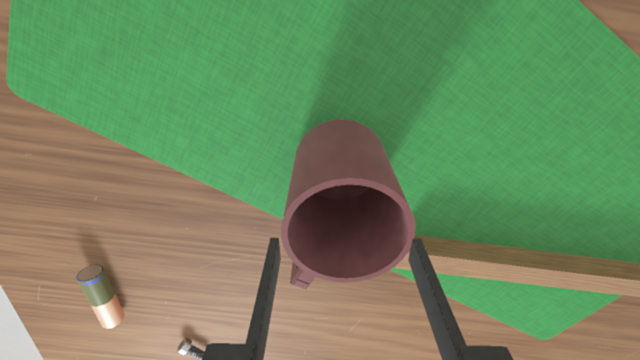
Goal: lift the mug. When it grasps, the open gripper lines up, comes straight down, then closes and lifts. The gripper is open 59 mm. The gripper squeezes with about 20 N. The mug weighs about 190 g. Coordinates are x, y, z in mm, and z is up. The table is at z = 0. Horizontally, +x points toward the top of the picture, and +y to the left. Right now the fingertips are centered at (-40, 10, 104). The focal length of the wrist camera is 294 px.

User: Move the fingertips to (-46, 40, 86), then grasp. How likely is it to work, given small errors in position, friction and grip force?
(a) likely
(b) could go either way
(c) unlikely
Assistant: b
